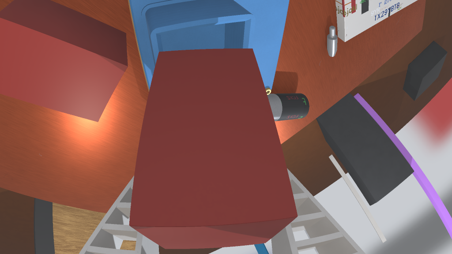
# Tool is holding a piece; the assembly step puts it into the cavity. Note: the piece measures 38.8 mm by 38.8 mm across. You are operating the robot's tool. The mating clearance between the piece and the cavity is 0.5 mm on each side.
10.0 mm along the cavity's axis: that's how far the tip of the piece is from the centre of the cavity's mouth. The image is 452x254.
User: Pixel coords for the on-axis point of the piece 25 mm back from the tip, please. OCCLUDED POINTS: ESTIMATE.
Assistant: (208, 126)
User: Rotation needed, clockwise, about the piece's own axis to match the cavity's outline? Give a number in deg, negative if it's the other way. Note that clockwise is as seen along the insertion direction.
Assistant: 0.0
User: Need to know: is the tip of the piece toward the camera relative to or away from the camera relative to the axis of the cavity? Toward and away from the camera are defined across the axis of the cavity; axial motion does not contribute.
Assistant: Away
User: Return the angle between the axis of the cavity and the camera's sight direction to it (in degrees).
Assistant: 38.0
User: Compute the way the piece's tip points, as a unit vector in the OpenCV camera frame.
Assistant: [-0.08, -0.78, 0.61]
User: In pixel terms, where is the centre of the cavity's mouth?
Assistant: (207, 64)
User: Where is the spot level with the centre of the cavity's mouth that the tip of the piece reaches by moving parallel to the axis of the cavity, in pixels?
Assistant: (200, 72)
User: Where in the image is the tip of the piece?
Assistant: (206, 84)
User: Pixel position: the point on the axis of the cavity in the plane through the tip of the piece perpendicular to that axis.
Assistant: (213, 76)
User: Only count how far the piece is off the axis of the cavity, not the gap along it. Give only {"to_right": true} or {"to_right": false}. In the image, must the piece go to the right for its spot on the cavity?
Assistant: {"to_right": true}
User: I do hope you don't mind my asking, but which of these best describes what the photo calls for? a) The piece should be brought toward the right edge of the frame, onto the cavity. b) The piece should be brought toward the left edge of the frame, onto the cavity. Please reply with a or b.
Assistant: a
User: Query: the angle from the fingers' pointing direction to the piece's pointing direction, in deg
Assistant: 0.0
